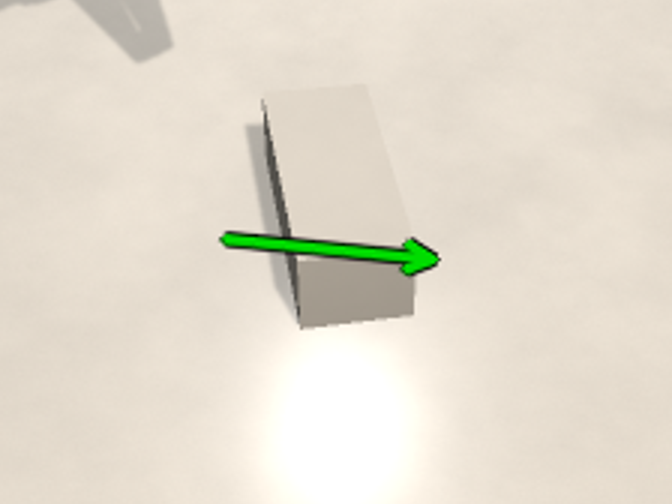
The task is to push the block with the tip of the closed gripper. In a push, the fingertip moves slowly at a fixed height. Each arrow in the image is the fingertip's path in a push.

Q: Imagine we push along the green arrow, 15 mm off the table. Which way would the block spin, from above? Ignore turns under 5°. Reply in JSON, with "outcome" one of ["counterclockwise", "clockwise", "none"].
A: {"outcome": "counterclockwise"}
